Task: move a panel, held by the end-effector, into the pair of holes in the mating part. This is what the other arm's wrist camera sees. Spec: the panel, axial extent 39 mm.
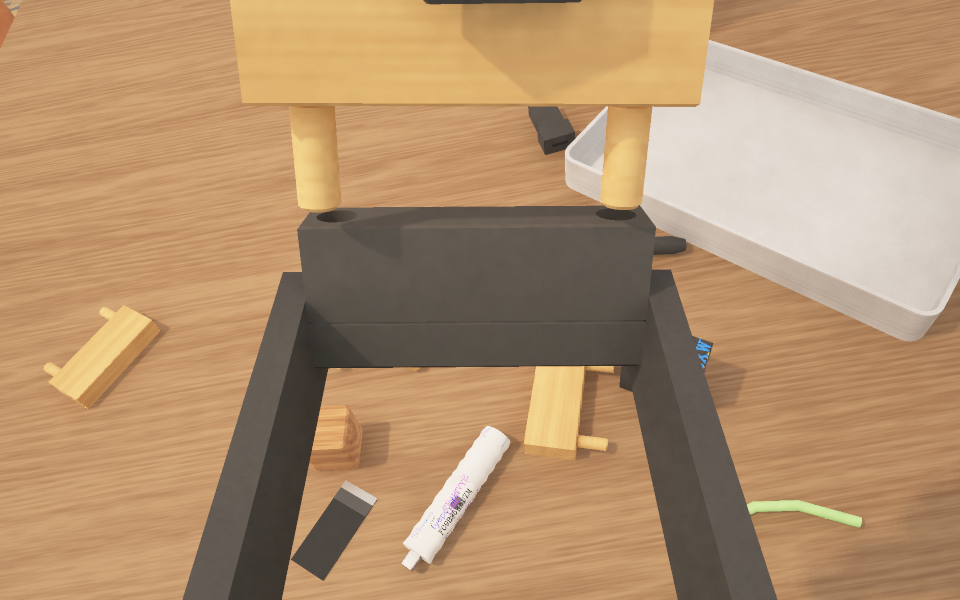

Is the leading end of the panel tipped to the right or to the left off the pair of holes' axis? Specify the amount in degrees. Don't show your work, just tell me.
1.0 degrees left

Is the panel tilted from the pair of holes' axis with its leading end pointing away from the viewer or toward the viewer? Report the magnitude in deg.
0.7 degrees toward

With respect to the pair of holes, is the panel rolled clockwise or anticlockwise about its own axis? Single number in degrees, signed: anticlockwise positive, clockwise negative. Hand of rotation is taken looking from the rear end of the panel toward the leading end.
3.6

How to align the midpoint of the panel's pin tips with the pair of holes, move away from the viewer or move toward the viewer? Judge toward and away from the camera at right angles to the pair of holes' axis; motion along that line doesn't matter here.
away

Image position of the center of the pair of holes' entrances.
(476, 215)

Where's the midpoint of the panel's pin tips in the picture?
(472, 206)

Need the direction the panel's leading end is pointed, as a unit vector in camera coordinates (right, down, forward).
[-0.01, 0.92, 0.40]

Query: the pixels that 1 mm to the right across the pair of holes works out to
6.6

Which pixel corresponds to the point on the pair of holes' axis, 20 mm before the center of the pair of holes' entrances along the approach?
(475, 78)

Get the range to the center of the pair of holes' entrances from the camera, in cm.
10.7 cm

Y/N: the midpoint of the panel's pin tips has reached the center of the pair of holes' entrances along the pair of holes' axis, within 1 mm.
no

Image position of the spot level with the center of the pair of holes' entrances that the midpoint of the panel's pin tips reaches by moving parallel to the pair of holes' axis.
(472, 229)
